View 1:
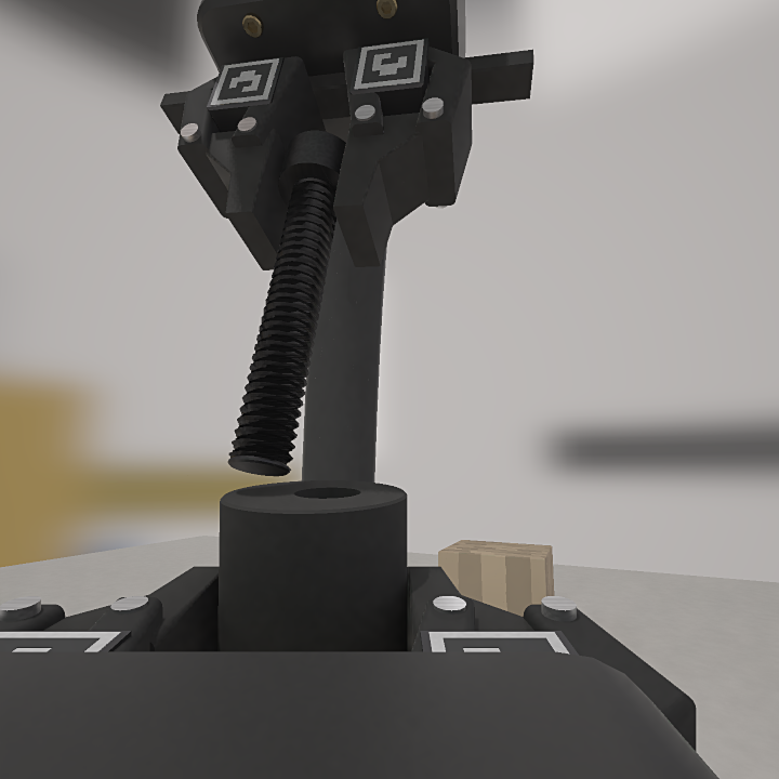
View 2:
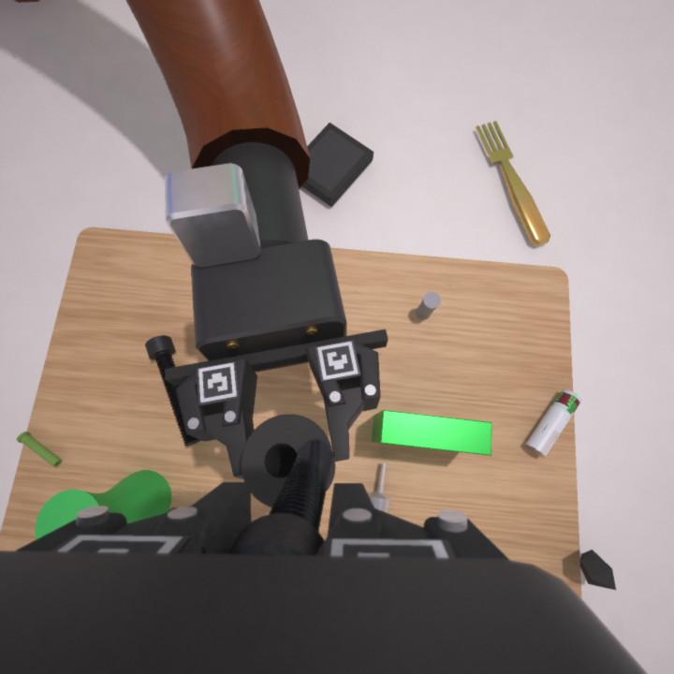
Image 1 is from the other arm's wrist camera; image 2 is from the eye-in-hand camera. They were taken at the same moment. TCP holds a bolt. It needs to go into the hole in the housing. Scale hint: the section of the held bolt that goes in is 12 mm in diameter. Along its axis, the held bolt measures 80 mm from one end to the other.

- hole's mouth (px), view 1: (327, 492)
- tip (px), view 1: (258, 469)
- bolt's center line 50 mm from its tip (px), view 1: (303, 256)
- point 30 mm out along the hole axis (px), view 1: (328, 332)
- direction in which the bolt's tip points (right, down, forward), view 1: [-0.10, 0.92, -0.38]
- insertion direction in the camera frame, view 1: [0.00, 1.00, -0.04]
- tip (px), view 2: (316, 454)
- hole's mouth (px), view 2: (281, 460)
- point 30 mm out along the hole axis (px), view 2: (266, 453)
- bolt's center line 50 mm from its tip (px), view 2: (295, 517)
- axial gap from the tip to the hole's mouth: 4 mm
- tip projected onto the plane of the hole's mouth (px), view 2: (316, 455)
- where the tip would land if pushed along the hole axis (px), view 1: (258, 491)
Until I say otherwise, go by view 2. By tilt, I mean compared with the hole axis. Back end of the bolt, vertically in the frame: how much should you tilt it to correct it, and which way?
21°, up
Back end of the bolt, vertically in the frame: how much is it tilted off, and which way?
21°, down
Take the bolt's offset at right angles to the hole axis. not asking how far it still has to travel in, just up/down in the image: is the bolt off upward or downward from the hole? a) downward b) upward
b
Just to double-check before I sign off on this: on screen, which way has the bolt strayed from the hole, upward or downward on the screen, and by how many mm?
Upward, 2 mm
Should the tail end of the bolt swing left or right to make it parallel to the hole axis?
right
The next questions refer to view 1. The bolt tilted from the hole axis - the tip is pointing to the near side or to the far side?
near side
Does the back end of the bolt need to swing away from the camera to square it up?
No
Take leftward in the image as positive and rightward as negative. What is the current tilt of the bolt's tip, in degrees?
10°
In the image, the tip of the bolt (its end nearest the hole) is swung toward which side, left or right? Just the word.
left
